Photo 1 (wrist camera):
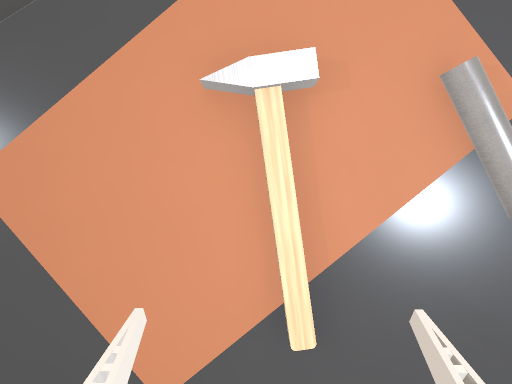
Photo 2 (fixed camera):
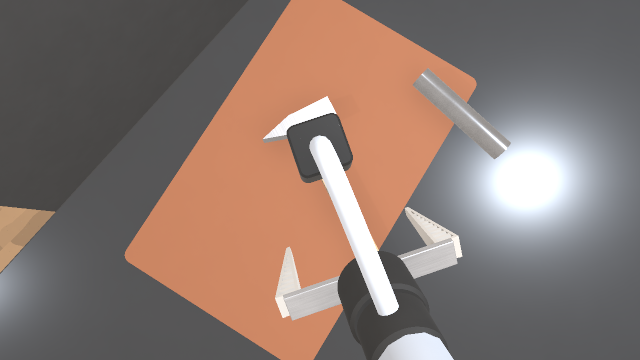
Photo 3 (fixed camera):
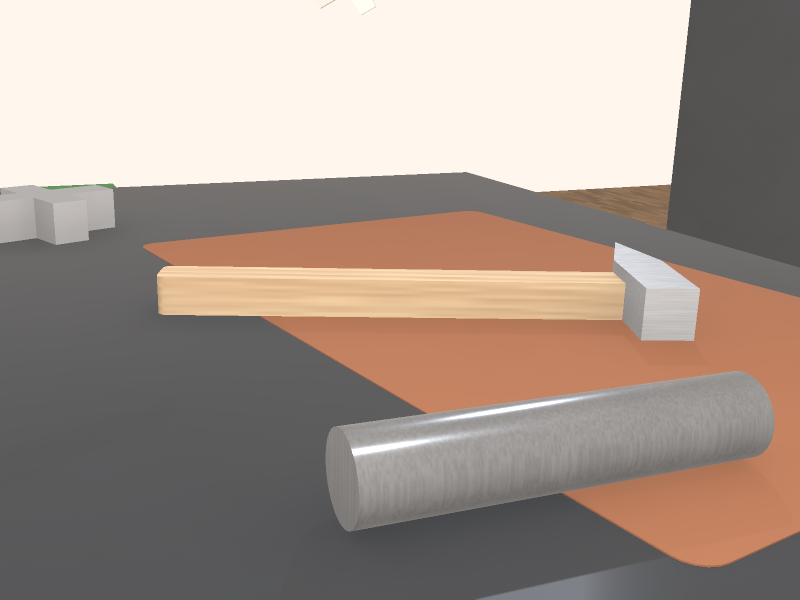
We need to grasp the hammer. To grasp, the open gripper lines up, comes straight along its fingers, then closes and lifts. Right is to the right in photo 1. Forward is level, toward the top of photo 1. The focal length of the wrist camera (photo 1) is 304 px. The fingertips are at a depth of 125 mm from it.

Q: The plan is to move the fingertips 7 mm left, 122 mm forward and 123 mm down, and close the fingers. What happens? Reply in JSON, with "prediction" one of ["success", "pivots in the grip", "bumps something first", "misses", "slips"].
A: {"prediction": "success"}
